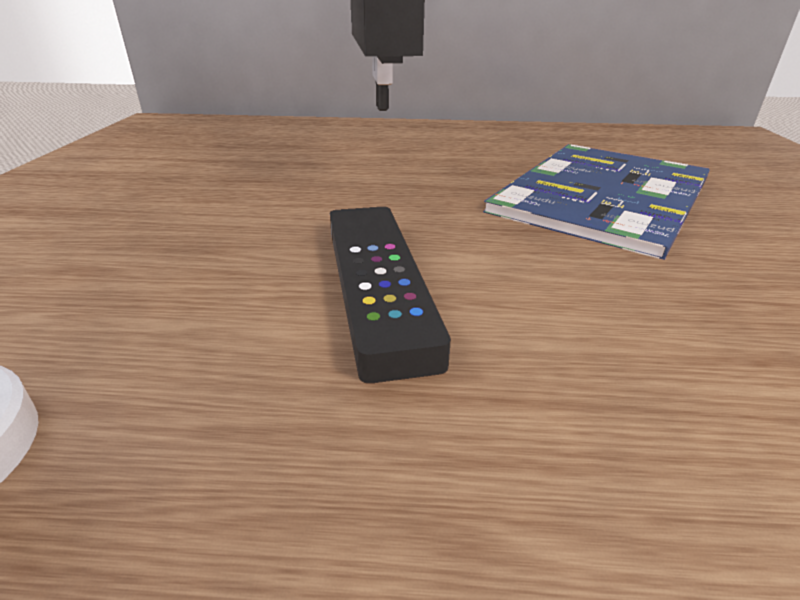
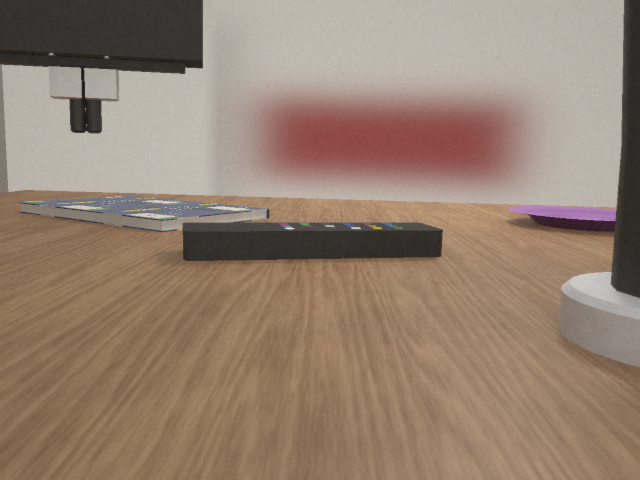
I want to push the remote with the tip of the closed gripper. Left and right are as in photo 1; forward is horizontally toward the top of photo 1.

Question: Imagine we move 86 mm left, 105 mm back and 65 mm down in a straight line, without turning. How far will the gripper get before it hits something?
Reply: All the way
